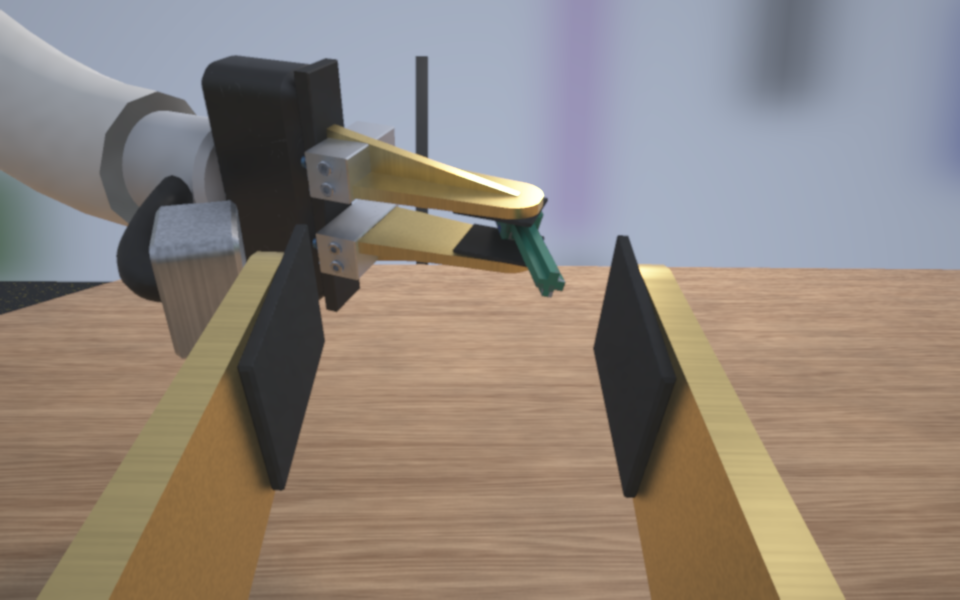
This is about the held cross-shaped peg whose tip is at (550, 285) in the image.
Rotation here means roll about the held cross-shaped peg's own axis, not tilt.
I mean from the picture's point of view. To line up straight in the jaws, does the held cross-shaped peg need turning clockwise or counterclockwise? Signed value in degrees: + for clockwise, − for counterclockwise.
-14
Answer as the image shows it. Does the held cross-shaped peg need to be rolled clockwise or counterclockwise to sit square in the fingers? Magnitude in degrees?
14 degrees counterclockwise
